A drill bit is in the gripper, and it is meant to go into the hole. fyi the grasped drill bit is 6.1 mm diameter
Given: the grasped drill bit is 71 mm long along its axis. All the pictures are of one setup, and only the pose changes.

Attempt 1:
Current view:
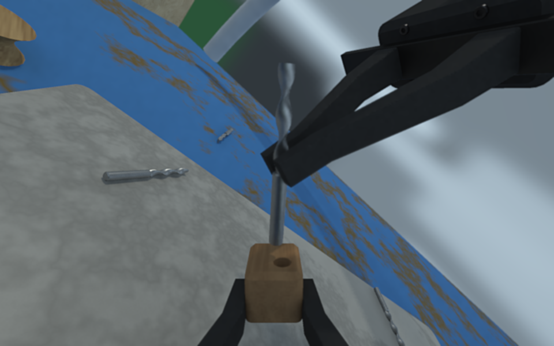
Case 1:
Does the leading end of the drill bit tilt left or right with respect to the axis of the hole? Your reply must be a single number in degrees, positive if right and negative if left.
-3
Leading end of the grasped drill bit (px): (275, 242)
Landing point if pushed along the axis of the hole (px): (275, 256)

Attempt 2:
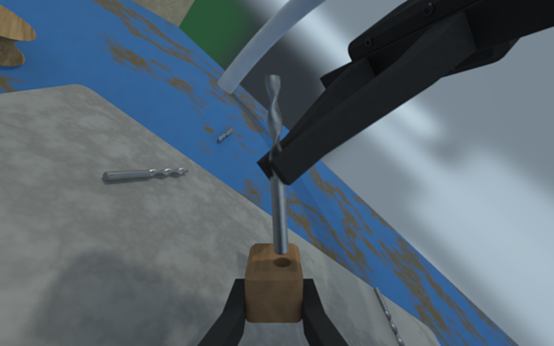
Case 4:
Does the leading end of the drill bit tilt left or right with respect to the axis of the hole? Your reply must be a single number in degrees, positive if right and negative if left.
3
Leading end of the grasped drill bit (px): (281, 252)
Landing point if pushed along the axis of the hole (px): (281, 261)

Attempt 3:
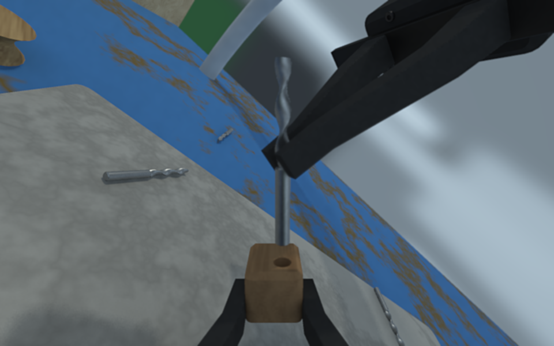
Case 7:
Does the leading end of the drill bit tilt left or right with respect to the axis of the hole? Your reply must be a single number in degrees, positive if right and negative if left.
0
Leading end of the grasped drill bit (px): (282, 243)
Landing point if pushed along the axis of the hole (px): (282, 261)

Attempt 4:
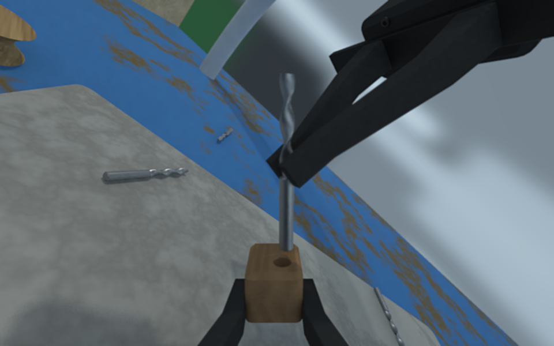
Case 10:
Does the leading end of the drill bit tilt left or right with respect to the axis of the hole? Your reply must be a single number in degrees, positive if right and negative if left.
0
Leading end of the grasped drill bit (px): (286, 248)
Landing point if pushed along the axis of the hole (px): (286, 256)

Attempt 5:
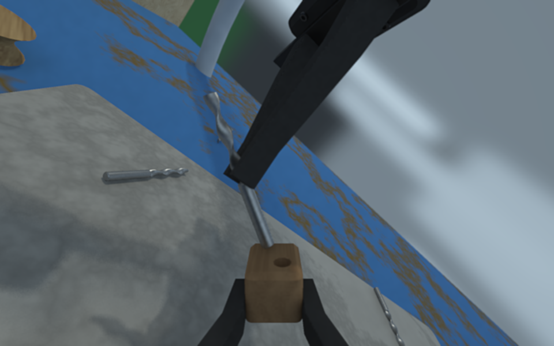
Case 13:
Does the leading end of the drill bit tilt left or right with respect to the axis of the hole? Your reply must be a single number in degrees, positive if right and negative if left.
19
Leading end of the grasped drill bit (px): (268, 245)
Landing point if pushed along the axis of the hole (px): (268, 248)

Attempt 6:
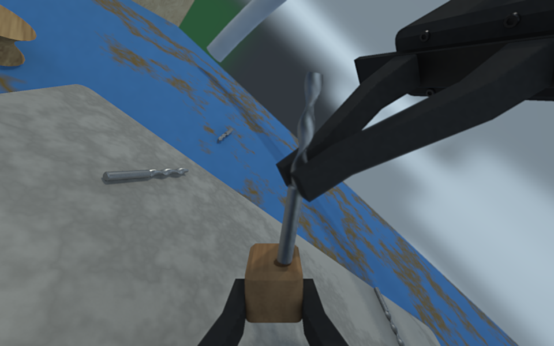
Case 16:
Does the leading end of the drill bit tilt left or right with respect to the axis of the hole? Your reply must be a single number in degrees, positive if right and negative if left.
-8
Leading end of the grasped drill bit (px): (284, 260)
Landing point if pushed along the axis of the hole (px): (284, 267)
